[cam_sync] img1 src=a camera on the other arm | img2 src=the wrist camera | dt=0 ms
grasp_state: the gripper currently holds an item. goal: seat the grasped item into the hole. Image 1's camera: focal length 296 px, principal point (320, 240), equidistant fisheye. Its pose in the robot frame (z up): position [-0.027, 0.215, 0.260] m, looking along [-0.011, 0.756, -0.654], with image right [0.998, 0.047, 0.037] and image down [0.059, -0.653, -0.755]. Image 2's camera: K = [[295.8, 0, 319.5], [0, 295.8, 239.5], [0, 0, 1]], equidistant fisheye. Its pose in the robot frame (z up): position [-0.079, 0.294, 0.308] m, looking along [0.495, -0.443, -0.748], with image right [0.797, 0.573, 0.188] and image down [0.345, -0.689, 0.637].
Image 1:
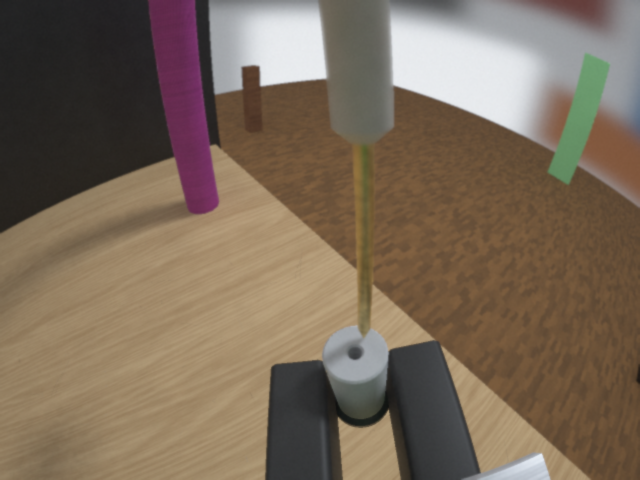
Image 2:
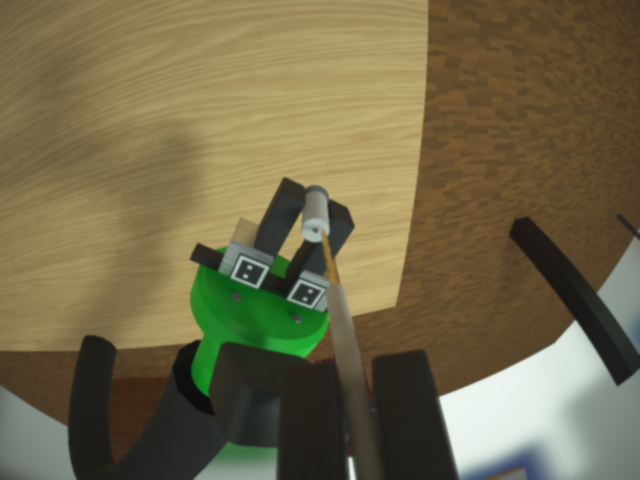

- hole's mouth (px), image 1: (354, 352)
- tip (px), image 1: (363, 337)
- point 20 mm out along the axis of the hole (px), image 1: (344, 281)
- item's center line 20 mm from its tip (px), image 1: (365, 257)
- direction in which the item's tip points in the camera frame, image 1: [0.10, 0.78, 0.62]
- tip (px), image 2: (322, 228)
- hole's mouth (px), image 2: (315, 230)
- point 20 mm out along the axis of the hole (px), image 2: (315, 260)
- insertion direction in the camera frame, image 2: [-0.02, -0.57, 0.82]
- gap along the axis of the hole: 0.2 mm
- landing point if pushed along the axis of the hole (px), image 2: (322, 228)
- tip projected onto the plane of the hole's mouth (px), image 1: (363, 338)

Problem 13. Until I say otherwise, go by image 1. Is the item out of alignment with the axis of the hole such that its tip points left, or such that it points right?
left

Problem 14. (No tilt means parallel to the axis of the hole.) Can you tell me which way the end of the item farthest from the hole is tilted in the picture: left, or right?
Right

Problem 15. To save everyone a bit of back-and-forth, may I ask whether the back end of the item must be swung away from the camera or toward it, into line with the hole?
Toward

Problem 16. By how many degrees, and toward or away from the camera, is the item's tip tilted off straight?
2.6 degrees, toward the camera.

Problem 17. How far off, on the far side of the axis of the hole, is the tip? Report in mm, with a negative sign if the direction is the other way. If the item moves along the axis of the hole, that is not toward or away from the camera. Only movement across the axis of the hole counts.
2.8

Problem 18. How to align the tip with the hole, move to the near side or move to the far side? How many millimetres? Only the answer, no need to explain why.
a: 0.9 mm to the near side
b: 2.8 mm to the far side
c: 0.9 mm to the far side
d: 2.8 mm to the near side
d
